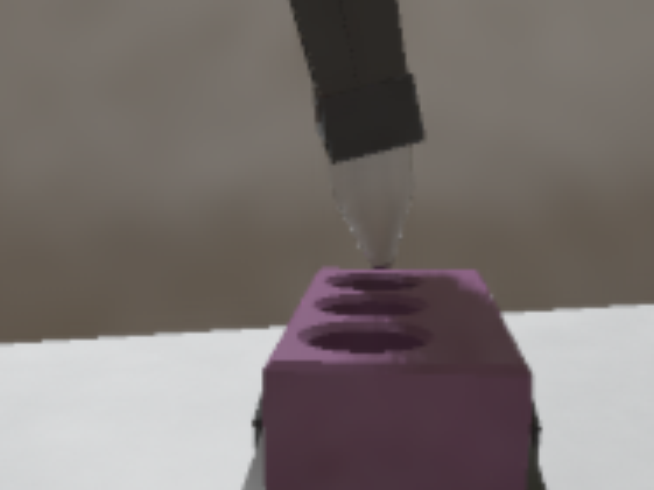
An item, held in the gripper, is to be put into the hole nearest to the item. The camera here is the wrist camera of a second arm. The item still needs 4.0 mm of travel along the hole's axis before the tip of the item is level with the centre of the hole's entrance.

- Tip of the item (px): (382, 267)
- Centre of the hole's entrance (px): (374, 281)
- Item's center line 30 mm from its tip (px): (370, 163)
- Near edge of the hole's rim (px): (374, 289)
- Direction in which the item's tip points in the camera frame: [0.11, 0.99, -0.04]
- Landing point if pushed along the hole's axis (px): (382, 281)

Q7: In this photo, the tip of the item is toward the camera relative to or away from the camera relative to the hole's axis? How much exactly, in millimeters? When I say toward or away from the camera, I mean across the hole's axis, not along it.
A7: Unclear from this view: probably between 19 mm toward and 4 mm away. A closer look or another angle would help.

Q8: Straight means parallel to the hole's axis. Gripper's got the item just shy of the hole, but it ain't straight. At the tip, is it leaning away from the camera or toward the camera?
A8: Toward
